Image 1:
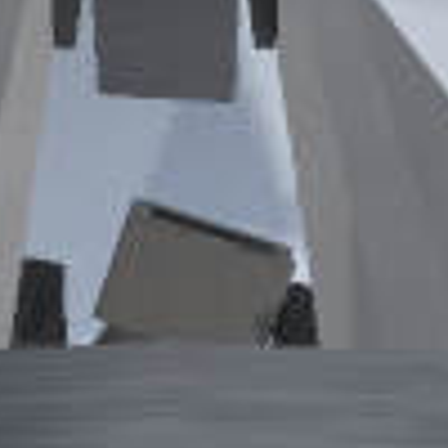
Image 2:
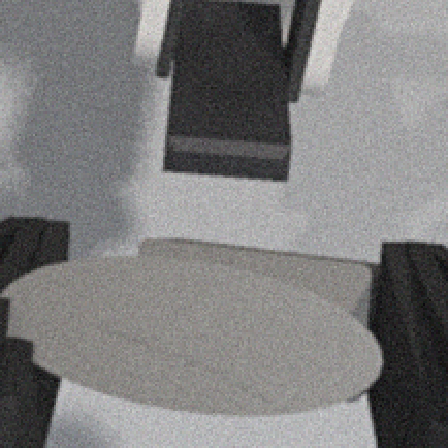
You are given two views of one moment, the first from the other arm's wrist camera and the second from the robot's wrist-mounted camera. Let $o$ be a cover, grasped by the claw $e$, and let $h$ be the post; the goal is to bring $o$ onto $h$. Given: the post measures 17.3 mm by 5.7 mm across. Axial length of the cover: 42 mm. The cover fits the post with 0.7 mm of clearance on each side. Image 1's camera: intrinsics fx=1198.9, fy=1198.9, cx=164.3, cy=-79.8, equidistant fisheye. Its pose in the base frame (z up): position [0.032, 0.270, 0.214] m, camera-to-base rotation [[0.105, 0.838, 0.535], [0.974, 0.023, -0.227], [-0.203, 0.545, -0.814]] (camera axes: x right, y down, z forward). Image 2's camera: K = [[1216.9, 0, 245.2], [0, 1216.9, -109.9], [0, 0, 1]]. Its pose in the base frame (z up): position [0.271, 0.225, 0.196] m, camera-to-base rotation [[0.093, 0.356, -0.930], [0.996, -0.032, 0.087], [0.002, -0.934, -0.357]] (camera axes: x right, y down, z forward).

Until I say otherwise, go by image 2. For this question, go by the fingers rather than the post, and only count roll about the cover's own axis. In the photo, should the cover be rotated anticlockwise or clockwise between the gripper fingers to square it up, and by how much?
It should be rotated 3° anticlockwise between the fingers.
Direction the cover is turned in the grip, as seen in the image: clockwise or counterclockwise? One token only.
clockwise
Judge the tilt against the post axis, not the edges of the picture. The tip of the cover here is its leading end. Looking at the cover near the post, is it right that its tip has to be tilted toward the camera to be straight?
Yes
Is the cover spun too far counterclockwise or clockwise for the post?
Counterclockwise
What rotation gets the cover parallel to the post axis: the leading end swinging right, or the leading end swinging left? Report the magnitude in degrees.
Left, 12 degrees
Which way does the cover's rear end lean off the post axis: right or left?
Left
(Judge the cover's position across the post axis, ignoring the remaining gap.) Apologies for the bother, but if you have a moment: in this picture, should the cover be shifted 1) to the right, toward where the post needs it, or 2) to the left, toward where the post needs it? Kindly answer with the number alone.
2
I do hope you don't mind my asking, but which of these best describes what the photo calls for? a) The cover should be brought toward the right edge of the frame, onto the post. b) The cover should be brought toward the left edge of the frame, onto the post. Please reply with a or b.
b
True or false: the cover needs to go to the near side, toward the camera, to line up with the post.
True
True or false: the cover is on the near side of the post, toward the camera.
False
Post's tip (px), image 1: (168, 92)
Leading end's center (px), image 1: (212, 230)
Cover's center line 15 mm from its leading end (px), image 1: (179, 324)
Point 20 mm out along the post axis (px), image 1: (170, 203)
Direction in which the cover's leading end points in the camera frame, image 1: [0.31, -0.95, 0.02]
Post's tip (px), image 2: (227, 164)
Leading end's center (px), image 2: (274, 310)
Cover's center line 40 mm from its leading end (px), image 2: (187, 332)
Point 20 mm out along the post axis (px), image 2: (226, 253)
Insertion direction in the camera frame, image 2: [-0.01, -0.32, 0.95]
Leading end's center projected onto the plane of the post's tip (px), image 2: (268, 180)
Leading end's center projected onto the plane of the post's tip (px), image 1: (214, 84)
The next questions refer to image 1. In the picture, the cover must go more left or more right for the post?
More left
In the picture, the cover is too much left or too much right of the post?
Too much right
